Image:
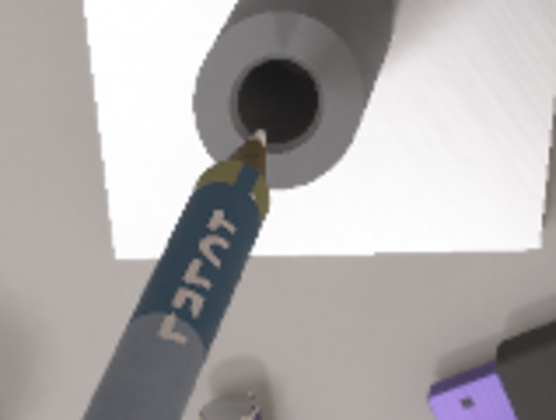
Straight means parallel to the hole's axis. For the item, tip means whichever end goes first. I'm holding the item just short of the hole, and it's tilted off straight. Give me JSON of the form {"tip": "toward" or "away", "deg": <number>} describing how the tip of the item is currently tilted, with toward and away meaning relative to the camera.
{"tip": "toward", "deg": 4.9}
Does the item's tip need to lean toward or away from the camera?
It needs to lean away from the camera.
